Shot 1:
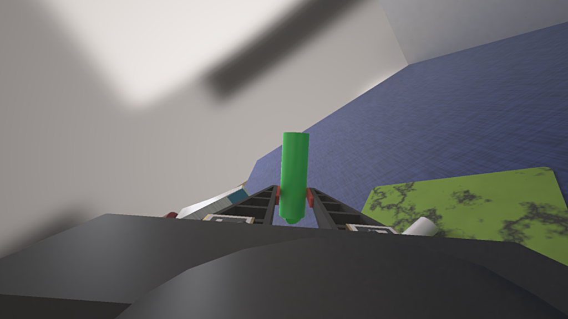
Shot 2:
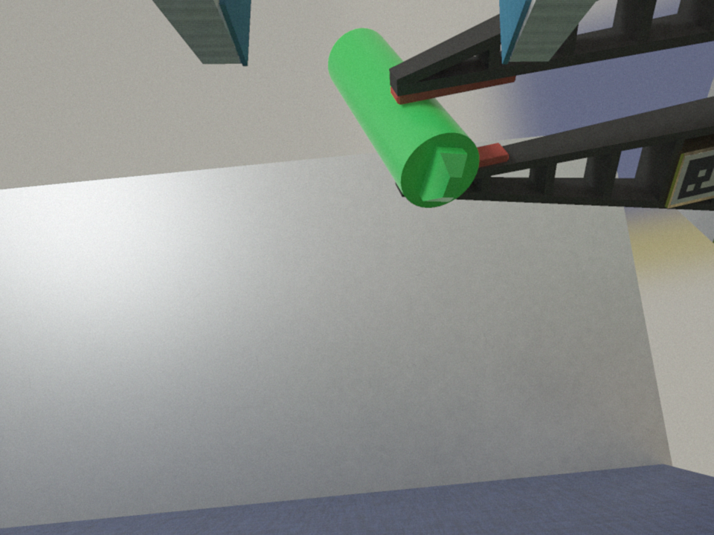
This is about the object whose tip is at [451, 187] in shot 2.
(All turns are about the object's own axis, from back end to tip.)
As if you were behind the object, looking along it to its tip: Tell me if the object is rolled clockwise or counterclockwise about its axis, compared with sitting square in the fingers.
counterclockwise
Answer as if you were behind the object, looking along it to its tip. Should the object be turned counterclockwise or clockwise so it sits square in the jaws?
clockwise
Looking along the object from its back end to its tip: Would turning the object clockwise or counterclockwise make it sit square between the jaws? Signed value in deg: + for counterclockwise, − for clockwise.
-19
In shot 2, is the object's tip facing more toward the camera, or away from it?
toward
